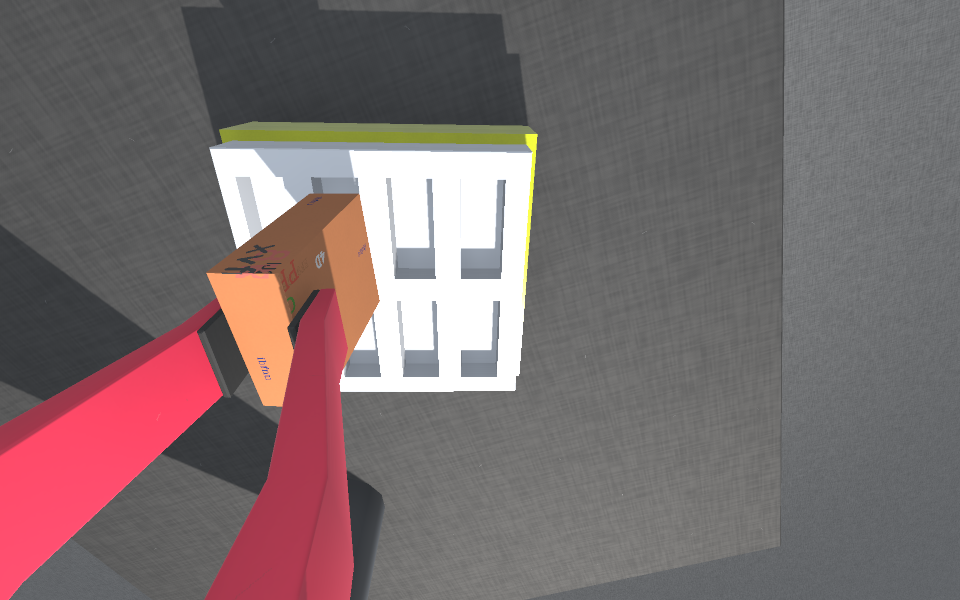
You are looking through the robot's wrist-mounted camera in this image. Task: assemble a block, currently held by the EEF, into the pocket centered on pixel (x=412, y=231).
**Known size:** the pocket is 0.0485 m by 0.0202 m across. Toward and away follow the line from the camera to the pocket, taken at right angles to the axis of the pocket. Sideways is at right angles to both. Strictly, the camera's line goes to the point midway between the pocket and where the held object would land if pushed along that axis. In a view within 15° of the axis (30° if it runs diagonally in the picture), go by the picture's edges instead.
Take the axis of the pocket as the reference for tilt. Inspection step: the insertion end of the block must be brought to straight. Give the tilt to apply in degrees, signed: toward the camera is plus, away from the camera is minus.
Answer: -7°

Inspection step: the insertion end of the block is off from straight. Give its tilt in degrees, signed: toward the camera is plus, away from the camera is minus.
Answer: 7°

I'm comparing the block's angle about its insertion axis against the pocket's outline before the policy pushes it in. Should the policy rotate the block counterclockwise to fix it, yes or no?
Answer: No.

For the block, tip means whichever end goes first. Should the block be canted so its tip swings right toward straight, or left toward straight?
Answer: Left

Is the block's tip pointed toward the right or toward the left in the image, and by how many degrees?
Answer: Toward the right, 4°

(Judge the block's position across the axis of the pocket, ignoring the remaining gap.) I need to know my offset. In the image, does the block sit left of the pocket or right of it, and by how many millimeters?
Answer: Left of it, 20.7 mm

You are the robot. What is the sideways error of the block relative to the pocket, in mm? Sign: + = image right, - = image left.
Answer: -20.7 mm
